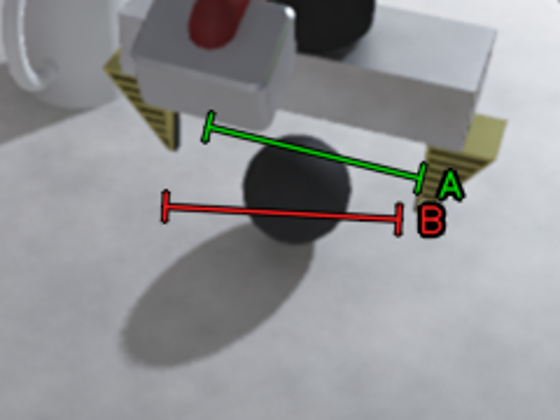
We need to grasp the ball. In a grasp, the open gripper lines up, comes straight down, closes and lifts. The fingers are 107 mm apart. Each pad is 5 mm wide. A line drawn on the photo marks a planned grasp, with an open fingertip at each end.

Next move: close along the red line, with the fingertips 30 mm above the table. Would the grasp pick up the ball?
No.
